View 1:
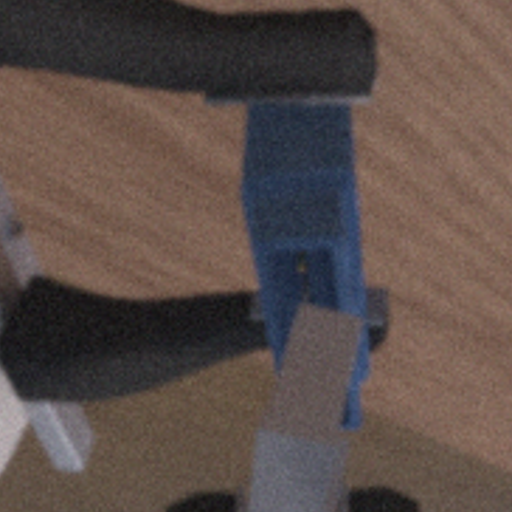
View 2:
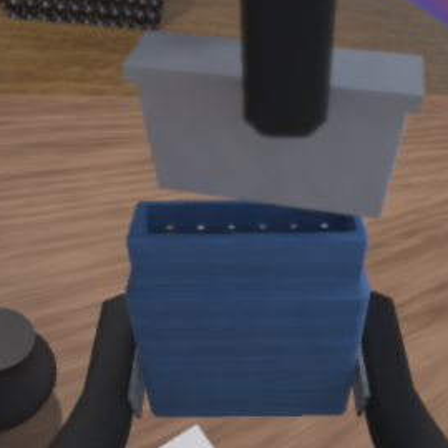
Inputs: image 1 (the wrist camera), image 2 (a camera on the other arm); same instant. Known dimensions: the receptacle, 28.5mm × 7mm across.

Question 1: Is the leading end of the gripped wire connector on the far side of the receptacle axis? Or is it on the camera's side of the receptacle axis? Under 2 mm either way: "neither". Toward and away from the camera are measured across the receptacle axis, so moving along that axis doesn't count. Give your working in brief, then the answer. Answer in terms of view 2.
View 2: leading end at (270, 186), receptacle at (247, 217)
View 1: leading end at (315, 397), receptacle at (312, 348)
Let g be the gap along the axis, d the offset away from view 2's camera, and s the offset to the right in view 2
s ≈ 3.0 mm
In view 2 it looks 3.9 mm out along the axis: 0.82 g + 0.58 d - 0.02 s = 3.9
In view 1 it looks 0.4 mm across the axis (right is positive): 1.0 d + 0.07 s = 0.4
Solving: g = 4.7 mm, d = 0.2 mm
So: neither
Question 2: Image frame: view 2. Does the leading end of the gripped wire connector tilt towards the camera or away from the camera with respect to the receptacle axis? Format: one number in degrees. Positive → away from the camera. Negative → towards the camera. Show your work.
If it were straight, the gripped wire connector would be seen about 58° from end-on
It's seen about 47° from end-on
Its tail end leans 58 - 47 = 11° towards the camera, so its leading end points away from the camera
So: 11
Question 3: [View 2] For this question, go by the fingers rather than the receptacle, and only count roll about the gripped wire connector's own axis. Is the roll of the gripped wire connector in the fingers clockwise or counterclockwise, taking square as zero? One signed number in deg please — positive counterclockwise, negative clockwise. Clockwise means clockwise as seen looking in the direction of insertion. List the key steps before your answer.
Across its leading end, its midline runs from (165, 172) to (382, 201)
Square in the fingers, that would run from (162, 180) to (382, 192)
So it's rolled about 6° clockwise
So: -6
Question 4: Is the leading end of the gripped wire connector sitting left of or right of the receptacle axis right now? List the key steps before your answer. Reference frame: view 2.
Leading end at (270, 186), receptacle at (247, 217)
Gap along the axis ≈ 4.8 mm
Pushed straight in, it lands at (269, 217)
Its miss has a component of 22.5 px right
Scale that way ≈ 7.47 px/mm
Offset = 22.5 / 7.47 = 3.0 mm
So: right
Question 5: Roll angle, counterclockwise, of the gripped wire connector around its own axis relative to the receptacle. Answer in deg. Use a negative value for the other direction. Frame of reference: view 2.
-13
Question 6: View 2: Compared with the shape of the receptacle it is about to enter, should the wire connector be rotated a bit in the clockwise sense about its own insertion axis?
No
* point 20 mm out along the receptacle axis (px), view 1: (313, 493)
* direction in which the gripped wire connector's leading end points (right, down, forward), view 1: [0.22, -0.76, 0.61]
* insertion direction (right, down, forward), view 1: [0.02, -0.77, 0.64]
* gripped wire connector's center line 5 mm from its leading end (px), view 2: (270, 156)
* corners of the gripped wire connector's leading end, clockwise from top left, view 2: (172, 156), (383, 183), (381, 220), (157, 189)
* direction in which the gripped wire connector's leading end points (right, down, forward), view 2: [0.02, 0.64, 0.77]
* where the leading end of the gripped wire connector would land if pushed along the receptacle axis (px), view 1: (315, 366)
